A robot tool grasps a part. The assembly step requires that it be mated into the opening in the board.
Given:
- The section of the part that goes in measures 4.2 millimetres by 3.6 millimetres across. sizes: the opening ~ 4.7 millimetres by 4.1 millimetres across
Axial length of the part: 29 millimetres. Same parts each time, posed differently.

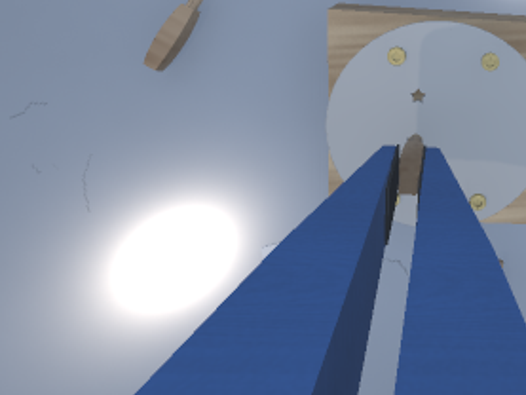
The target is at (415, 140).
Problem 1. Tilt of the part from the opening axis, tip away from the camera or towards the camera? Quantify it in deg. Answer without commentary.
0 deg
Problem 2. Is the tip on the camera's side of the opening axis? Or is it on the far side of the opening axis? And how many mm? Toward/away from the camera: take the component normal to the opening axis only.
0 mm
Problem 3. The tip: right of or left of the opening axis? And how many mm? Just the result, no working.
0 mm

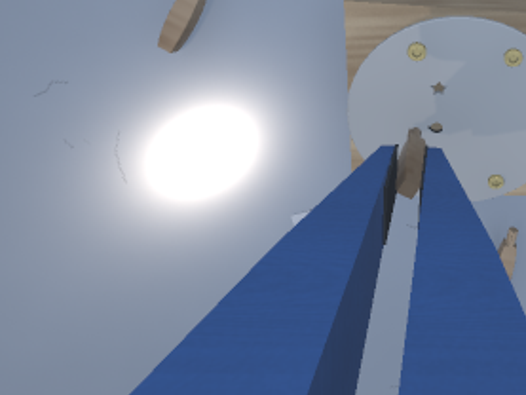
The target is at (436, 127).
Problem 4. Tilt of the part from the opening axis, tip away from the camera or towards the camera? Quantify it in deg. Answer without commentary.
Away, 5 deg
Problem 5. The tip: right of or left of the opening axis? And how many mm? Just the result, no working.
Left, 7 mm

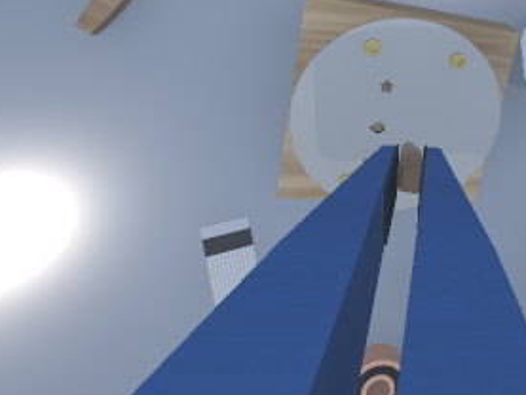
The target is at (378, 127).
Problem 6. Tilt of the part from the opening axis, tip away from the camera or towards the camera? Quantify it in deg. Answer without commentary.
Away, 10 deg
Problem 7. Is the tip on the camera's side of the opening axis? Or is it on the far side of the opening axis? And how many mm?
Far side, 3 mm
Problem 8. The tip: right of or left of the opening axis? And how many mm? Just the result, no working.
Right, 8 mm

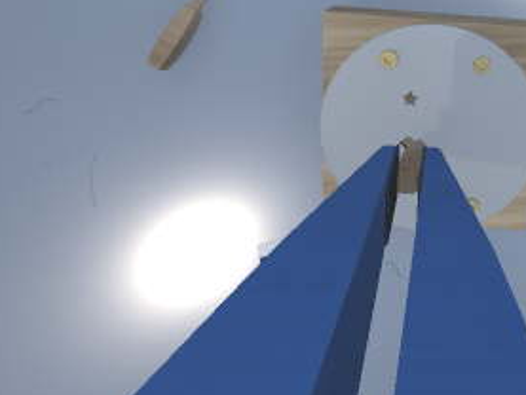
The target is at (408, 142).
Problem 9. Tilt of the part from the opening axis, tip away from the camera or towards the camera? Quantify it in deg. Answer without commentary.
Away, 4 deg
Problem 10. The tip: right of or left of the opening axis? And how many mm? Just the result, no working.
Right, 3 mm

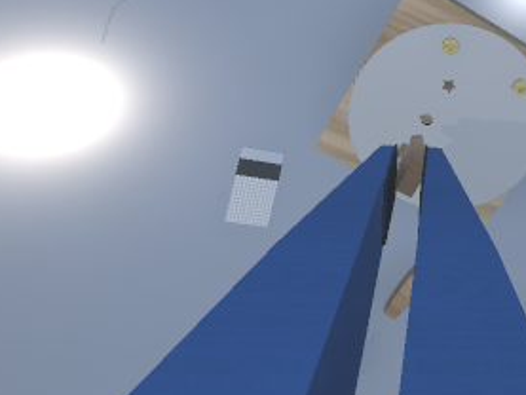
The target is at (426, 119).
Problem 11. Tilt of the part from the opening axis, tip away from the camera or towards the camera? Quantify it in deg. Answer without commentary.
Towards, 1 deg
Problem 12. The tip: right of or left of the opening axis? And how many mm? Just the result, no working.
Left, 2 mm

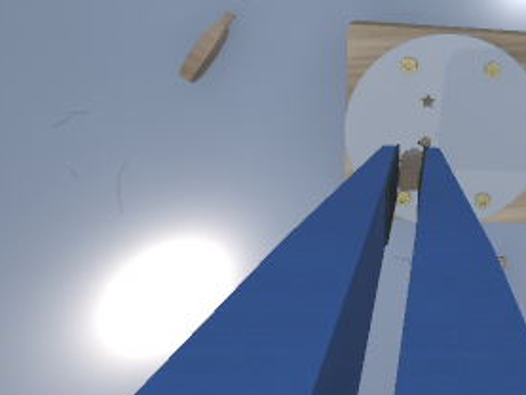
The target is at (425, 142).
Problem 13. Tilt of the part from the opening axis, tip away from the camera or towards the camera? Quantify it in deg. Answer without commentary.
Away, 7 deg
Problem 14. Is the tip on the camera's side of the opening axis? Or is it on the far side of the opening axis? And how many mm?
Camera's side, 1 mm
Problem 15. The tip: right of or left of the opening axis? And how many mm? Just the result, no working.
Left, 3 mm

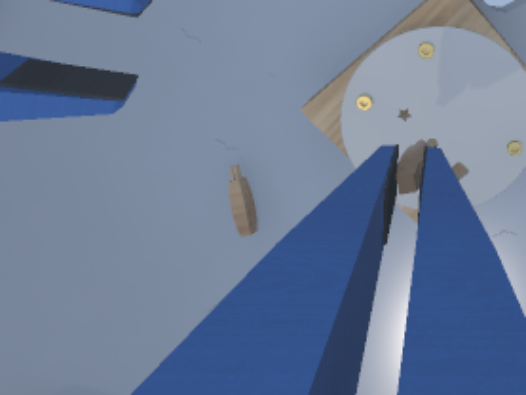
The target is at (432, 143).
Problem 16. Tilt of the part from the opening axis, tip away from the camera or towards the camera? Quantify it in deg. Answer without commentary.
Away, 4 deg
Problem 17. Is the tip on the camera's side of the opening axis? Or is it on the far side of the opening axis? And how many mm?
Camera's side, 7 mm
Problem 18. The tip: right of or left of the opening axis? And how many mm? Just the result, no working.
Left, 4 mm

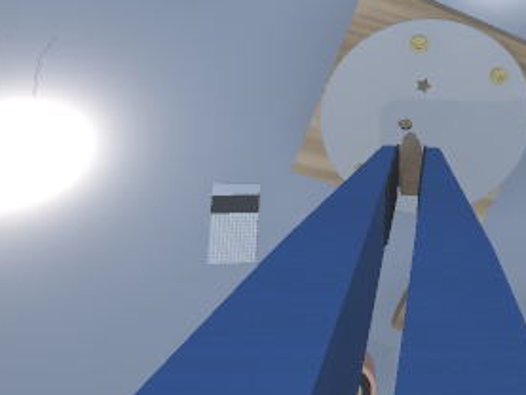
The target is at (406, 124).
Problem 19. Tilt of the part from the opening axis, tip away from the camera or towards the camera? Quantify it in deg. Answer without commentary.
Towards, 1 deg
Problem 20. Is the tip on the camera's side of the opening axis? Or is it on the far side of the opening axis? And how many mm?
Far side, 1 mm
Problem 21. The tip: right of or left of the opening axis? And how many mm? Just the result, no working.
Right, 2 mm
